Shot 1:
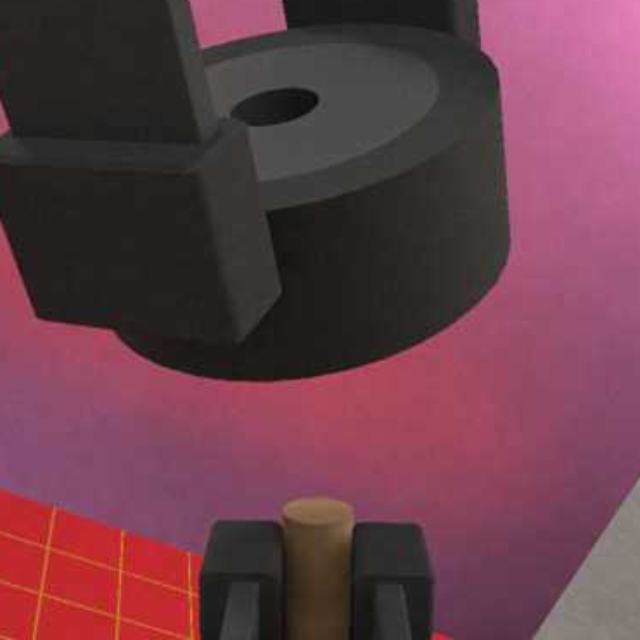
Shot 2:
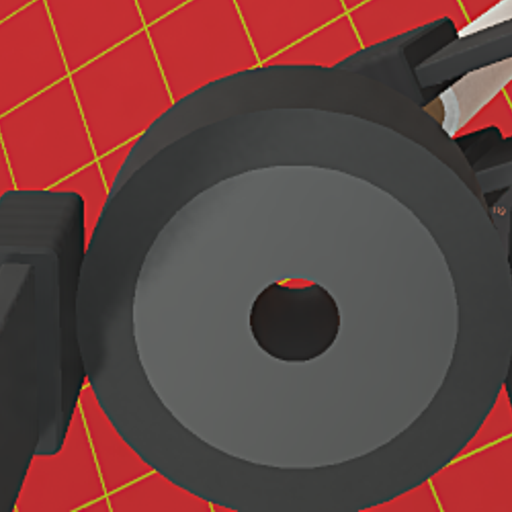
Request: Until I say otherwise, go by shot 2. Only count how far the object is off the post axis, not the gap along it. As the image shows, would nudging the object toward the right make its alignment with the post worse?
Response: Yes
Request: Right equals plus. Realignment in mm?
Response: -5 mm
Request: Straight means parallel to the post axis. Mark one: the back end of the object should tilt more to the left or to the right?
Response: left
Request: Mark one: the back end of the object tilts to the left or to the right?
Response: right
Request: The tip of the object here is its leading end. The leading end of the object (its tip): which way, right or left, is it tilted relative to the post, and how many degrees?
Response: Left, 22.4°
